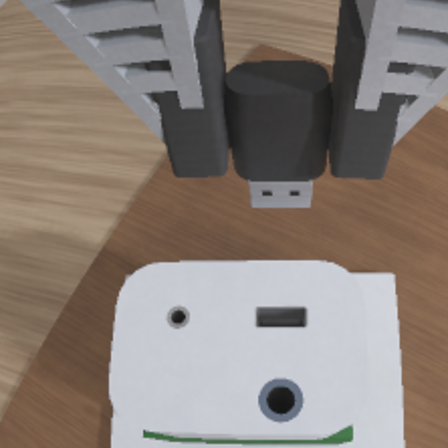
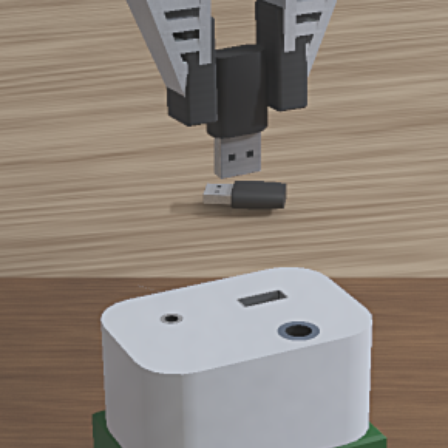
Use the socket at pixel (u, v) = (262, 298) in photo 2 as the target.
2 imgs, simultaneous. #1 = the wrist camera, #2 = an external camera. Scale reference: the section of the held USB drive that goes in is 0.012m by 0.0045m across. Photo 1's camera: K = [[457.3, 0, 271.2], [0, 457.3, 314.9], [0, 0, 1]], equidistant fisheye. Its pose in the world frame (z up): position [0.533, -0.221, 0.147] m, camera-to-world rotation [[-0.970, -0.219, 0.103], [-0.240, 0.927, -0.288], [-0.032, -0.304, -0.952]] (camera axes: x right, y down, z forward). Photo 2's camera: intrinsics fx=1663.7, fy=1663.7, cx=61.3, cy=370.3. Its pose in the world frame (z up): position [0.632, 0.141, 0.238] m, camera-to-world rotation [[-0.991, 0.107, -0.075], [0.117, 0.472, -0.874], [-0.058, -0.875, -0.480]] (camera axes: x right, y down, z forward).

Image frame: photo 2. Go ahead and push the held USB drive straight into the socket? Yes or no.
No. Move the held USB drive 6.5 mm to the right and 14.4 mm toward the viewer. Then push it straight in.
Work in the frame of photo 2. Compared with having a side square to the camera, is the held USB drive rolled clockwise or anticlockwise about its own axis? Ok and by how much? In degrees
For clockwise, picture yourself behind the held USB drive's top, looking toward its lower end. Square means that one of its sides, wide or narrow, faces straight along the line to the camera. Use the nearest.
Anticlockwise, 25°
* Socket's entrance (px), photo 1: [281, 317]
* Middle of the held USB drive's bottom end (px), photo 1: [281, 198]
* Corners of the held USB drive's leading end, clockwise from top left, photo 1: [252, 190], [310, 189], [310, 208], [251, 208]
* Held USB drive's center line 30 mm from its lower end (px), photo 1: [278, 95]
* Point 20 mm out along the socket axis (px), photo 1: [280, 288]
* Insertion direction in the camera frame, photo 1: [0.03, 0.30, 0.95]
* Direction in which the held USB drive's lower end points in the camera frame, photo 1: [0.03, 0.30, 0.95]
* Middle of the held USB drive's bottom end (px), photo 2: [237, 172]
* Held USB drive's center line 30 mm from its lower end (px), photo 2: [236, 65]
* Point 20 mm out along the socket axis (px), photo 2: [262, 230]
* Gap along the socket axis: 30.7 mm
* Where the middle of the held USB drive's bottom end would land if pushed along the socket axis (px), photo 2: [238, 275]
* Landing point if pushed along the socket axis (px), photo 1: [282, 260]
